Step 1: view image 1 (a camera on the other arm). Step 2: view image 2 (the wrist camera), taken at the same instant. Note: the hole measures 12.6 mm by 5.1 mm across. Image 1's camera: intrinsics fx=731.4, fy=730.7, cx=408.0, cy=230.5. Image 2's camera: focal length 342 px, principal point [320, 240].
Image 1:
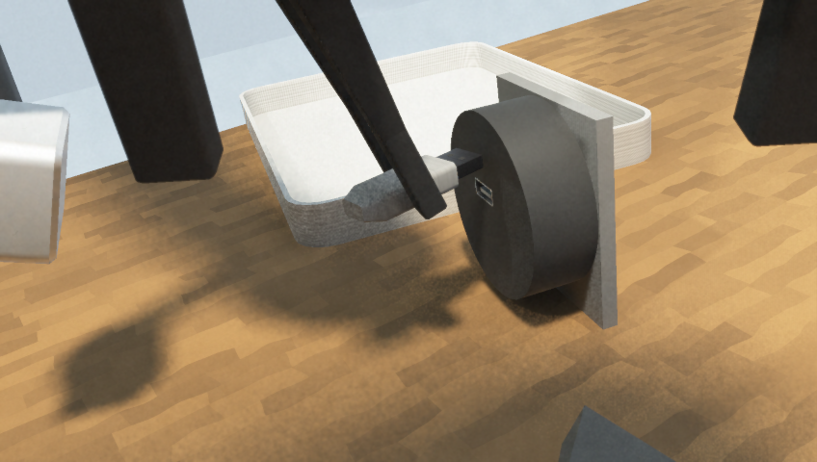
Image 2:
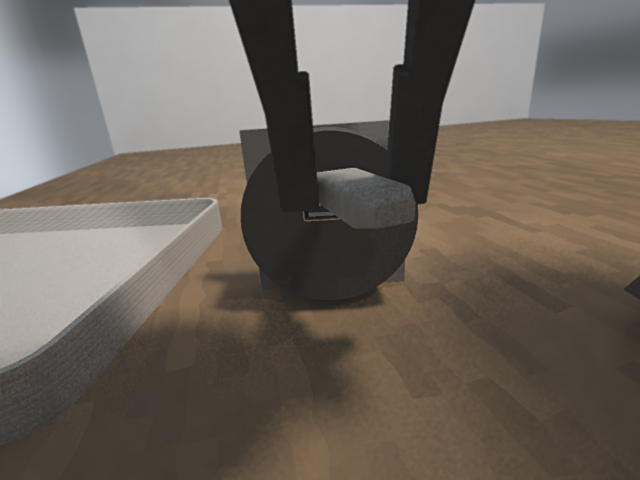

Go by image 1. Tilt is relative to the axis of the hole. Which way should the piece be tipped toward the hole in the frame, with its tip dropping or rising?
dropping

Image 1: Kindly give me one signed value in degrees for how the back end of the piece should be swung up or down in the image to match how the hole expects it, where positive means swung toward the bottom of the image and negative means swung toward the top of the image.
-8°

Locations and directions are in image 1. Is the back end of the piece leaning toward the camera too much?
Yes

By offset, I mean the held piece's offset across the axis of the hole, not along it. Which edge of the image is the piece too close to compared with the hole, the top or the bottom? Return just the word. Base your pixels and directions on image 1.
top

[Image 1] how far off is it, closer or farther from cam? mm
closer, 6 mm

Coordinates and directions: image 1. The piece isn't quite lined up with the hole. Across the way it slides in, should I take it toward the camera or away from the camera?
away

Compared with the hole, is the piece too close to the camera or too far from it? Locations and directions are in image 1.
Too close
